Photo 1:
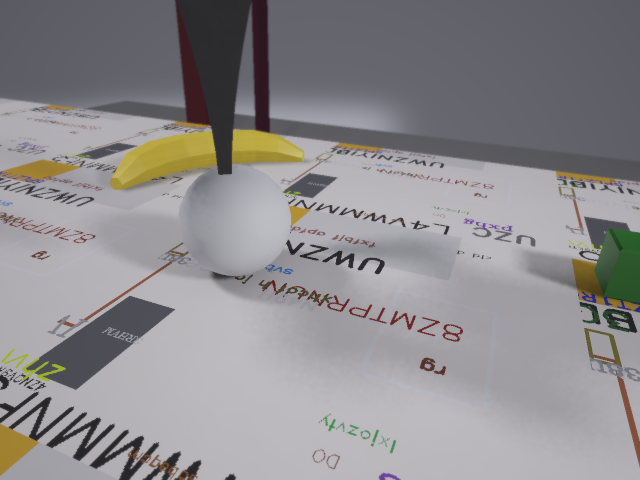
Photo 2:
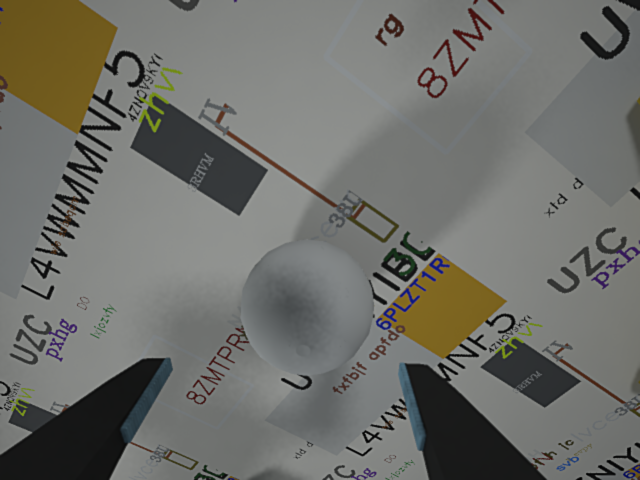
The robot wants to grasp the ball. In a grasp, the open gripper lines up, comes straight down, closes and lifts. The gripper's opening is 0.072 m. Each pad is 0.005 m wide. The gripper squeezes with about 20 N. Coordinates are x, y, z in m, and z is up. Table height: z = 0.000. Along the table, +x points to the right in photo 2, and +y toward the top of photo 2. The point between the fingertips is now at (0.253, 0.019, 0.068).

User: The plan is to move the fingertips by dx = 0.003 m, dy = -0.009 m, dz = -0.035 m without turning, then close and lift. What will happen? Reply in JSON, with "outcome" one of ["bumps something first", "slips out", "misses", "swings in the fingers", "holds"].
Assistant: {"outcome": "holds"}
